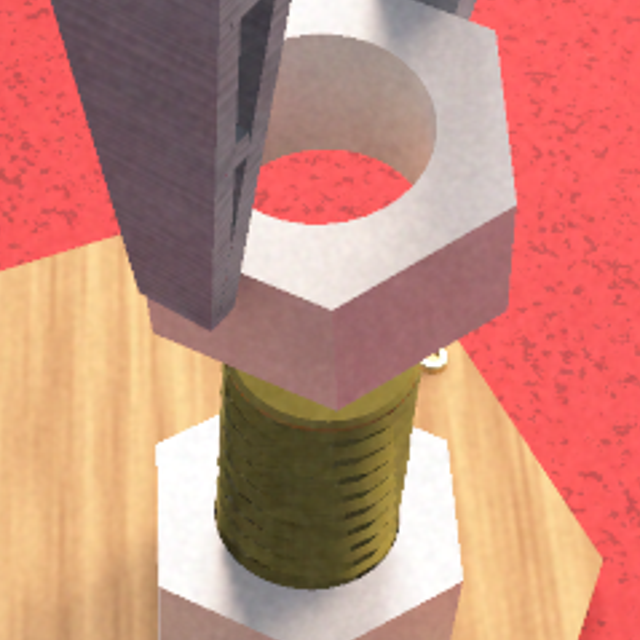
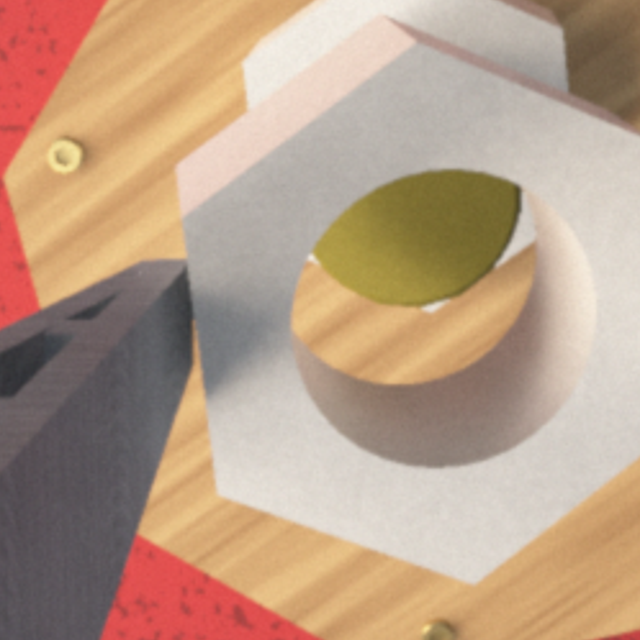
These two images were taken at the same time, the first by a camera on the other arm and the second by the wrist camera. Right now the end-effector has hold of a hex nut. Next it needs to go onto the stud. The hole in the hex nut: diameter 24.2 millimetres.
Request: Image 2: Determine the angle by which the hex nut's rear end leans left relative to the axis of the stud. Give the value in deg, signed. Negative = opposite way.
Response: -10
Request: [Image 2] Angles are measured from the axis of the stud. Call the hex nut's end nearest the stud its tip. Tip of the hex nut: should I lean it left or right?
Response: Right.
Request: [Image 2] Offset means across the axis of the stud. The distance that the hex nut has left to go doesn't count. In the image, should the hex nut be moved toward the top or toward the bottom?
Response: Top
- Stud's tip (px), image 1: (323, 347)
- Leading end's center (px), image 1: (324, 238)
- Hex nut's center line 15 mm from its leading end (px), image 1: (320, 157)
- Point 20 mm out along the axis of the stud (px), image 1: (334, 232)
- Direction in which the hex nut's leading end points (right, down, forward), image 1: [0.00, 0.48, 0.88]
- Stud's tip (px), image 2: (407, 197)
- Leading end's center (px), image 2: (405, 255)
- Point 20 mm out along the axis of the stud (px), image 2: (404, 247)
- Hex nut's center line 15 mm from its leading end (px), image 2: (434, 301)
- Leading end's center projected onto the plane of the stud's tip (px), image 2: (408, 208)
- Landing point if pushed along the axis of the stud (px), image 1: (315, 343)
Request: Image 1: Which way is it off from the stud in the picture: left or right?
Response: Left
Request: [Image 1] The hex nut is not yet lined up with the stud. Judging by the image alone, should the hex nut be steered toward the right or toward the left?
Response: Toward the right
